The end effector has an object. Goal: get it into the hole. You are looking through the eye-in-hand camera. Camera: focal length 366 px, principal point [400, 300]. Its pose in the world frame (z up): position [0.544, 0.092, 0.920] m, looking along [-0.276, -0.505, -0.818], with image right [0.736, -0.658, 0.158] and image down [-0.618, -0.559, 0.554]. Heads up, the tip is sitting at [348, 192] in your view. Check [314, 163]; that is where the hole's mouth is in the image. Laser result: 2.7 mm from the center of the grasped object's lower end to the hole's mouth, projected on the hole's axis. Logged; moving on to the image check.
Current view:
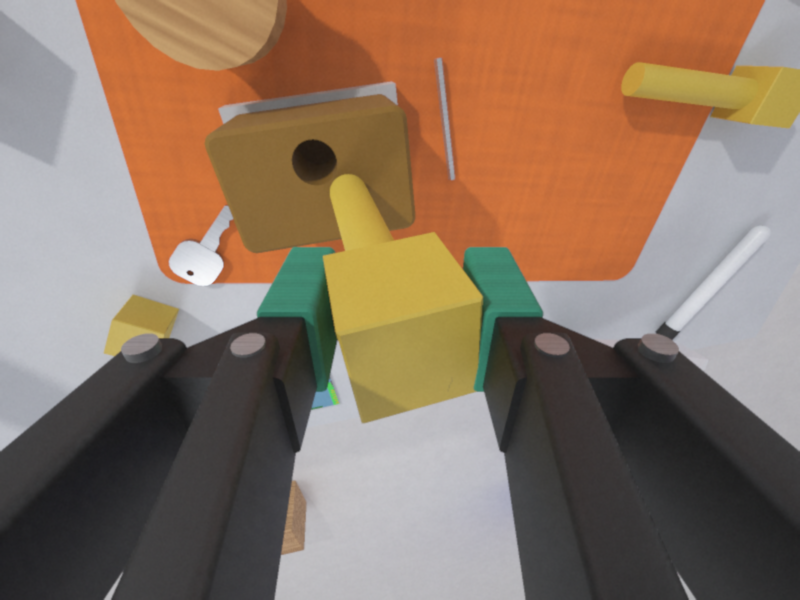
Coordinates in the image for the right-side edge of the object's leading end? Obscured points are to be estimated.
[366, 192]
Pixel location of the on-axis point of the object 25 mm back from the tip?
[359, 220]
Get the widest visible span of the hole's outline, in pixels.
48 px
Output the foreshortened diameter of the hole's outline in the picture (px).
44 px
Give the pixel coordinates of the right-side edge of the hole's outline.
[337, 164]
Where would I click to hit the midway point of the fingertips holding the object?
[400, 285]
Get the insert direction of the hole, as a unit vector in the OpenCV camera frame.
[-0.16, -0.55, 0.82]
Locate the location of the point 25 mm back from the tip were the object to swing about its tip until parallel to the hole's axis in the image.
[351, 218]
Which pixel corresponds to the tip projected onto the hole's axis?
[314, 165]
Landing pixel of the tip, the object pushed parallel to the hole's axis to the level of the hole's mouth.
[348, 190]
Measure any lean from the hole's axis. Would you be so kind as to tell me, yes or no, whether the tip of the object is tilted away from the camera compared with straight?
No
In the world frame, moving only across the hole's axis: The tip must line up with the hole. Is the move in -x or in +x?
-x
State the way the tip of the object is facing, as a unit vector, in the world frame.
[-0.04, 0.09, -1.00]
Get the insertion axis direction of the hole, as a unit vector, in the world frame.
[0.00, 0.00, -1.00]
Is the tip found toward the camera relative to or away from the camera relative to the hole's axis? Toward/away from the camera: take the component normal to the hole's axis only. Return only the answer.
away
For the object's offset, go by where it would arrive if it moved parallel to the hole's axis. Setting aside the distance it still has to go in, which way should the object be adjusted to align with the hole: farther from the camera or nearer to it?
Nearer
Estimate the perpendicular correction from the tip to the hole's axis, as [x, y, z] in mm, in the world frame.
[-1.3, 15.0, 0.0]
